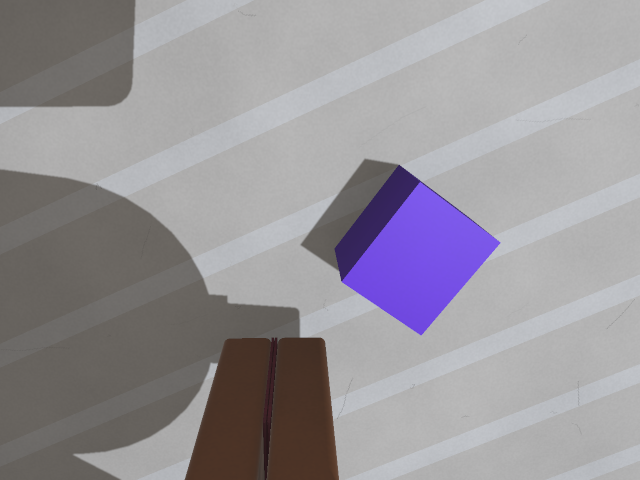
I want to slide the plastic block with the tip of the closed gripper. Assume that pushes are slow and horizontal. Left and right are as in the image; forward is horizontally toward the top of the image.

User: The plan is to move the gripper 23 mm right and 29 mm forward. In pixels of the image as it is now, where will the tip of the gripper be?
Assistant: (364, 263)

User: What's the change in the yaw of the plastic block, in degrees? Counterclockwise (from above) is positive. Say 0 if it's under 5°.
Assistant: -18
